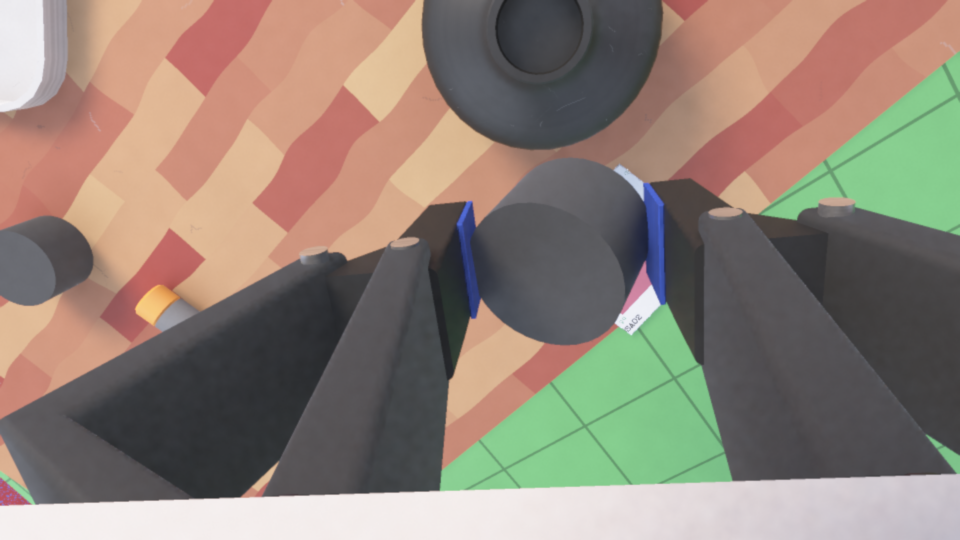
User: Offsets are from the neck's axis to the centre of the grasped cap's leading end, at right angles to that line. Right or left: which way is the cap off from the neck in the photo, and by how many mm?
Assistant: Right, 10.2 mm

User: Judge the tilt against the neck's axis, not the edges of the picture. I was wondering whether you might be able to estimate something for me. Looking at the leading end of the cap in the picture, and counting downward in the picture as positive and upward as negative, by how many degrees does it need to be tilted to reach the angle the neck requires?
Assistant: +12°

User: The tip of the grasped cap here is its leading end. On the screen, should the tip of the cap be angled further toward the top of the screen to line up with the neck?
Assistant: No

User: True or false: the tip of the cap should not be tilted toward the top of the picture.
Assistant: True

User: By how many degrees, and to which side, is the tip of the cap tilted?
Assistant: 21° to the right

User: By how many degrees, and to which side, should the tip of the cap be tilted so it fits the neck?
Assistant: 21° to the left

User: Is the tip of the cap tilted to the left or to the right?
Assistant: The tip is tilted to the right.

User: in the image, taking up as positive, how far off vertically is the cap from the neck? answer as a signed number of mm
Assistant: -40.8 mm

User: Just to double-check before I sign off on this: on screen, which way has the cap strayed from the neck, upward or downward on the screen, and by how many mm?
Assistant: Downward, 40.8 mm
